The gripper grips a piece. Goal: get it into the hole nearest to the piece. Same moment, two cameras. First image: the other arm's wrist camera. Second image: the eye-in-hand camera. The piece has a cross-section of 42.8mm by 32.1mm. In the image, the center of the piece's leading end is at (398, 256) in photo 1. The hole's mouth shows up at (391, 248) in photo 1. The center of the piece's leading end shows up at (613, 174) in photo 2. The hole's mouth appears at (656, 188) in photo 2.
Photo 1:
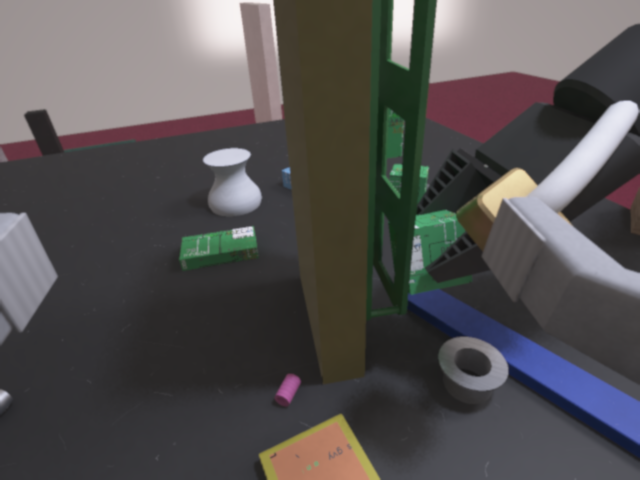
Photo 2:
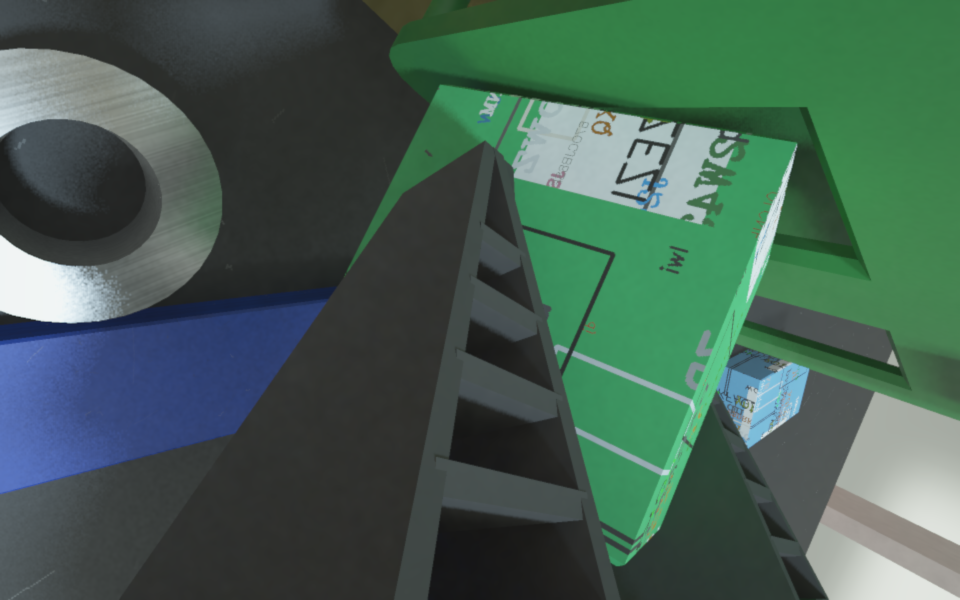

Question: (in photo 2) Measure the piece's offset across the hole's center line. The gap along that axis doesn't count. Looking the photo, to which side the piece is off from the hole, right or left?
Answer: Left
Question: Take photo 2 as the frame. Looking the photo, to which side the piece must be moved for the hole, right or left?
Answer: Right
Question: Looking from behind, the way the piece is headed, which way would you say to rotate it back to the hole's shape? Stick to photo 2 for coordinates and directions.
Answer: Counterclockwise.
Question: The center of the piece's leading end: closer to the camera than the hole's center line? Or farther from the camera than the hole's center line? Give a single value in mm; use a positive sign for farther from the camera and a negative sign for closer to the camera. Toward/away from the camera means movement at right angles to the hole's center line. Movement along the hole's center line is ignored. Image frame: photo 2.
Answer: -3.8
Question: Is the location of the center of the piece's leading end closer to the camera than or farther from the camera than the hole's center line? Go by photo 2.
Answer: Closer
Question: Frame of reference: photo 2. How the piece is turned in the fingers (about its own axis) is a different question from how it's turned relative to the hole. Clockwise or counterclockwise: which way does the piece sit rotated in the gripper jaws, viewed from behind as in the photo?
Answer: Clockwise
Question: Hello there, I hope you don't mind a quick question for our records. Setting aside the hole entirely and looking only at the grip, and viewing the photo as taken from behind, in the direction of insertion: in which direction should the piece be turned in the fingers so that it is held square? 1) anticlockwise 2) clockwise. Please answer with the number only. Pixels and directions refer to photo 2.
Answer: 1
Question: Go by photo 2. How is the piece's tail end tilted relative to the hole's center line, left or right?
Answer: Right
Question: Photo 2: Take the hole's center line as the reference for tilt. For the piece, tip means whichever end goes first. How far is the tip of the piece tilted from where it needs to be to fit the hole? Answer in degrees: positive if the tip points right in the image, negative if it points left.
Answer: -3°
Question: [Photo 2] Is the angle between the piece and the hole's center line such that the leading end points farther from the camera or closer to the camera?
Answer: Farther
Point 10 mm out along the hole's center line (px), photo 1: (406, 246)
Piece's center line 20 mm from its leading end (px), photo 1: (427, 250)
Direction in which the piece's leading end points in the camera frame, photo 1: [-0.98, 0.19, -0.07]
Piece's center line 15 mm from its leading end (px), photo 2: (570, 270)
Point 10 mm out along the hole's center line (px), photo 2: (626, 248)
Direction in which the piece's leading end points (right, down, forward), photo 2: [0.42, -0.90, 0.10]
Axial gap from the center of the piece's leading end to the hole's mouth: 2.2 mm
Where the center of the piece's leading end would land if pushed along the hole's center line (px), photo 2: (621, 160)
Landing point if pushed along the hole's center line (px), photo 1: (395, 257)
